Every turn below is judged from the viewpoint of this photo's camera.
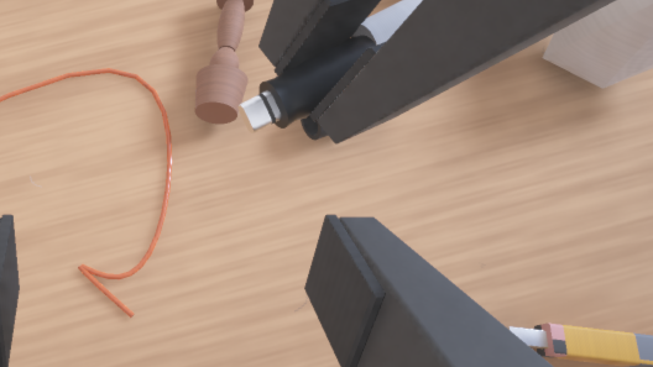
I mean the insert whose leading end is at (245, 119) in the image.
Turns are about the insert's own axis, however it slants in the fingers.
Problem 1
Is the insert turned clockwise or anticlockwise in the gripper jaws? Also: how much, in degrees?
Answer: 23.2° clockwise
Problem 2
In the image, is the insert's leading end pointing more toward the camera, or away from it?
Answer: toward
